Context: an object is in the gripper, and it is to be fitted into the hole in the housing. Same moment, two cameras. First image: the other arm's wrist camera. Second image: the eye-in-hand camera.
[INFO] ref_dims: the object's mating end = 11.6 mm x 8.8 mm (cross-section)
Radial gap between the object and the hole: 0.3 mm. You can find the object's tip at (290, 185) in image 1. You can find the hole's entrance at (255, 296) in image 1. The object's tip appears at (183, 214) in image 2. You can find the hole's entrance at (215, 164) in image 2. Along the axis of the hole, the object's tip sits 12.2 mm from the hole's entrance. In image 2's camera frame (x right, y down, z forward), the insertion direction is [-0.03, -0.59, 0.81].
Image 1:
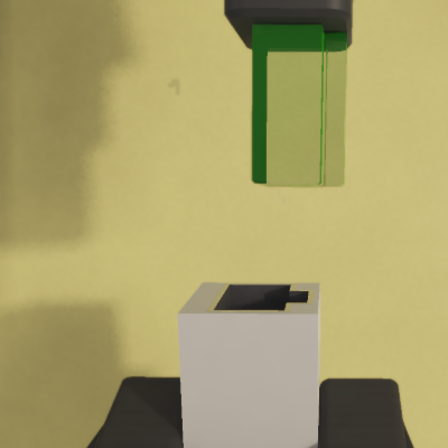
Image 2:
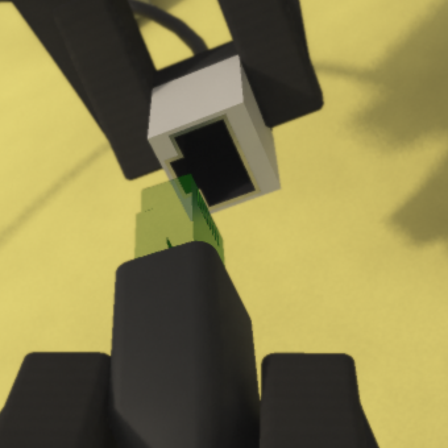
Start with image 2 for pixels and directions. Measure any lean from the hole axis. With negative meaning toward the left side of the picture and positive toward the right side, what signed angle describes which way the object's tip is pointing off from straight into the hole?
-2°

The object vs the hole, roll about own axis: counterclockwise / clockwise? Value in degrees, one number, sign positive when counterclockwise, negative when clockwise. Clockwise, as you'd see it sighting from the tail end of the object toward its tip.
-2

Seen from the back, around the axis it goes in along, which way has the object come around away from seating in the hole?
Clockwise

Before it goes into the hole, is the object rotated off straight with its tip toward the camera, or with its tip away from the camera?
It's rotated with its tip toward the camera.

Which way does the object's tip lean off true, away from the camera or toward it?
Toward
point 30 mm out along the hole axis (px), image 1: (249, 5)
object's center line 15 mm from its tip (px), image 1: (292, 36)
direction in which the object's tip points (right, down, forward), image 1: [-0.02, 0.99, 0.13]
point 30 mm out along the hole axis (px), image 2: (219, 298)
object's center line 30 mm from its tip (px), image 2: (188, 399)
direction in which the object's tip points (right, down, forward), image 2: [-0.06, -0.68, 0.73]
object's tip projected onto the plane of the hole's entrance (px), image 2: (184, 166)
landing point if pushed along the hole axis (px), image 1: (291, 300)

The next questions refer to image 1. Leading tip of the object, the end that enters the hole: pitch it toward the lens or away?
Away

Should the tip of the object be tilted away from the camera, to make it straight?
Yes
